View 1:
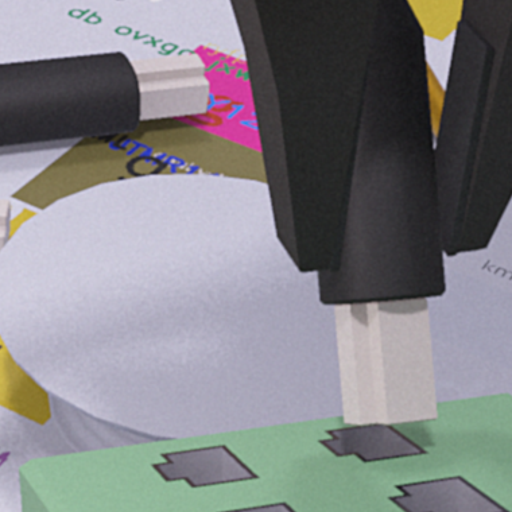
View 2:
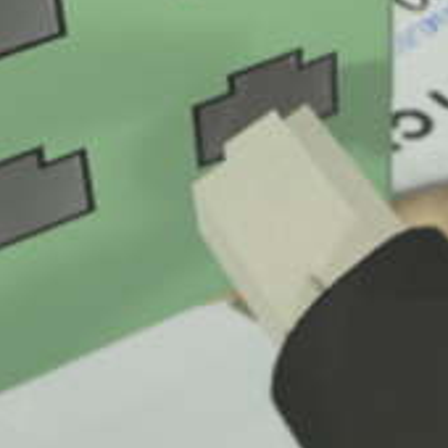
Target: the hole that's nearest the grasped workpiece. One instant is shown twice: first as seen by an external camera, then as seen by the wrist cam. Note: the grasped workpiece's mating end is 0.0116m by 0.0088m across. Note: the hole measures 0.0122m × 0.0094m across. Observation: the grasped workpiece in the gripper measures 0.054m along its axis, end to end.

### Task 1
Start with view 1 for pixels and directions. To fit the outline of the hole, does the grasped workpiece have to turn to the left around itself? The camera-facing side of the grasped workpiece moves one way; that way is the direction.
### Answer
Yes
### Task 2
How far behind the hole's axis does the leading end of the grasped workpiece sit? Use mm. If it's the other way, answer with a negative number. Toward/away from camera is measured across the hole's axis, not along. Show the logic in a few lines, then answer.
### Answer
View 1: tip at (393, 420), hole at (375, 441)
View 2: tip at (251, 164), hole at (267, 109)
Let g be the gap along the axis, d the offset away from view 1's camera, and s the offset to the right in view 1
s ≈ 2.3 mm
In view 1 it looks 2.6 mm out along the axis: 0.95 g + 0.32 d = 2.6
In view 2 it looks -3.0 mm across the axis (right is positive): 0.82 d - 0.57 s = -3.0
Solving: g = 3.4 mm, d = -2.1 mm
=> -2.1
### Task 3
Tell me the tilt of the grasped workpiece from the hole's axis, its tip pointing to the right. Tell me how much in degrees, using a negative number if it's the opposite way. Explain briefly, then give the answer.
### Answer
Tip at (393, 420)
30 mm back along its center line: (372, 180)
If it were straight, that would be at (388, 183)
The difference has a component of 15.8 px to the left
At about 8.24 px/mm, that's 15.8 / 8.24 = 1.9 mm
Its back end leans asin(1.9 / 30) = 4° that way, so its tip points to the right
=> 4
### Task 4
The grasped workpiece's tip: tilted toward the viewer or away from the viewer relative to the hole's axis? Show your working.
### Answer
If it were straight, the grasped workpiece would be seen about 72° from end-on
It's seen about 85° from end-on
Its back end leans 85 - 72 = 13° away from the viewer, so its tip points toward the viewer
=> Toward
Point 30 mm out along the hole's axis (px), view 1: (370, 208)
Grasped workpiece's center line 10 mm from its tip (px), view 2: (319, 258)
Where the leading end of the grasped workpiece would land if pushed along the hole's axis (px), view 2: (239, 130)
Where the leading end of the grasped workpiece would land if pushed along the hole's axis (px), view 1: (393, 446)
